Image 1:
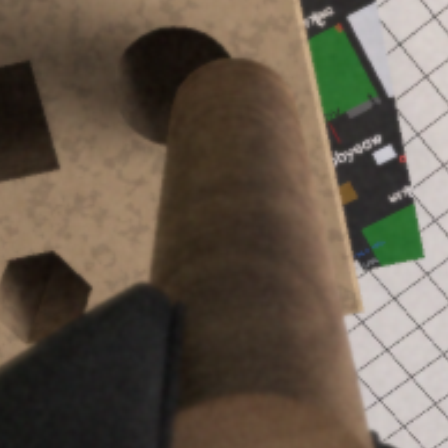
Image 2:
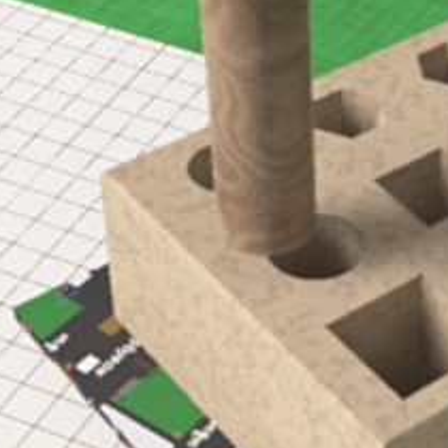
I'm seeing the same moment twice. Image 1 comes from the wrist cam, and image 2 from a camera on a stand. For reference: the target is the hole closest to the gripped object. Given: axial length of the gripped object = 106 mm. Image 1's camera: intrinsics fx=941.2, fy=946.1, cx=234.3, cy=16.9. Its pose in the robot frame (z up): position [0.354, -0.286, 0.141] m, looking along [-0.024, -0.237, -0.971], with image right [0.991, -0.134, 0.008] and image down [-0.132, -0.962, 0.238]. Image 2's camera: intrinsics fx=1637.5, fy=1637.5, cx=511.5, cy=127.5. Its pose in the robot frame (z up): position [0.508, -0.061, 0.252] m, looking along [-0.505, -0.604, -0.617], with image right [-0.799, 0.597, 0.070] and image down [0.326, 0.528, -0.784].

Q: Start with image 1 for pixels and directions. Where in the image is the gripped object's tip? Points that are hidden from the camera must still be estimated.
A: [234, 118]
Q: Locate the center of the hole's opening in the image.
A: [176, 87]
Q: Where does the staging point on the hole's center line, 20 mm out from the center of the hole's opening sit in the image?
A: [171, 119]
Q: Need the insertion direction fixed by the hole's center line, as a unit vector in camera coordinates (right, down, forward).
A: [-0.01, -0.24, 0.97]
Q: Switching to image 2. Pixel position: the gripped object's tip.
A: [267, 223]
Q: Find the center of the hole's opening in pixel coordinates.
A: [315, 246]
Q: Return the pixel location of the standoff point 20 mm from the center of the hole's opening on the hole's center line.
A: [315, 190]
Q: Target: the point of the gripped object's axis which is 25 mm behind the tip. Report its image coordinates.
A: [263, 150]
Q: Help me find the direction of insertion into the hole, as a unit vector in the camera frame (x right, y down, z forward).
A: [-0.07, 0.78, 0.62]
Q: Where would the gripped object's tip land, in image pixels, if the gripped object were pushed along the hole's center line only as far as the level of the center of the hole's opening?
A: [268, 251]
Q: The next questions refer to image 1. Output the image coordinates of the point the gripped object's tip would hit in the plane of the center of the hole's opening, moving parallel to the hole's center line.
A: [233, 101]
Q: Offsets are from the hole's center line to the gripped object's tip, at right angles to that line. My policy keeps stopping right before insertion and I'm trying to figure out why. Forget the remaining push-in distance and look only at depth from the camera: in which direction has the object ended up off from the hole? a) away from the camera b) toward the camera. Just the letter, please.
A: a
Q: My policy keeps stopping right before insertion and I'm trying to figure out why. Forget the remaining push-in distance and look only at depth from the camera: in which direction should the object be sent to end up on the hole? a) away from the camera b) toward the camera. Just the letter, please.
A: b
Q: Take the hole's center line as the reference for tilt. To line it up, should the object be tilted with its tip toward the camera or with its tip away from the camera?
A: Tilt it 2° with its tip away from the camera.
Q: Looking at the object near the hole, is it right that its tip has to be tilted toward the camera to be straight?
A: No
